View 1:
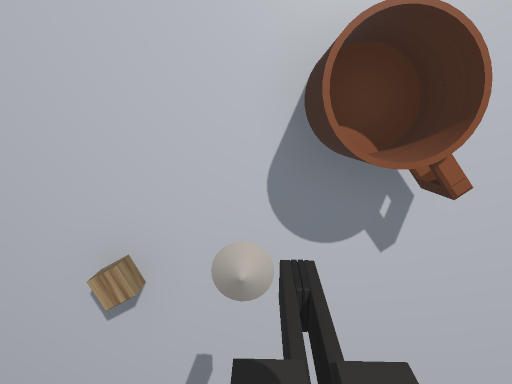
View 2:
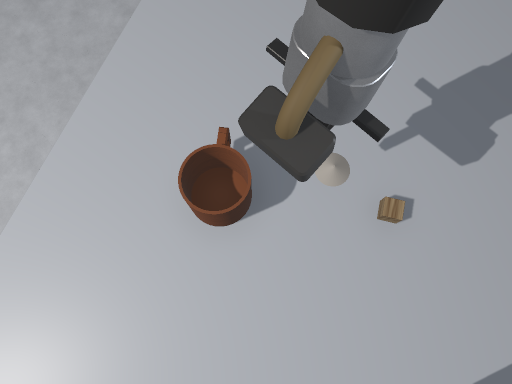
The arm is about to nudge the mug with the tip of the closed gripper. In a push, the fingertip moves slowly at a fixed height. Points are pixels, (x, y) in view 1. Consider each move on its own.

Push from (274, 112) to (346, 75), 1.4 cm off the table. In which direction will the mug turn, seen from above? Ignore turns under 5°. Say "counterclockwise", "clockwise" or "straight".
clockwise

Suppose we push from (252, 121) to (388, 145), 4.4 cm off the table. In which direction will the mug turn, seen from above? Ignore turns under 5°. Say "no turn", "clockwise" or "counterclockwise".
counterclockwise

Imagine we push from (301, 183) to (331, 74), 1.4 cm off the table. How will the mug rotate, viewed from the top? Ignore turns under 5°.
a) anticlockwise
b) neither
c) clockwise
c
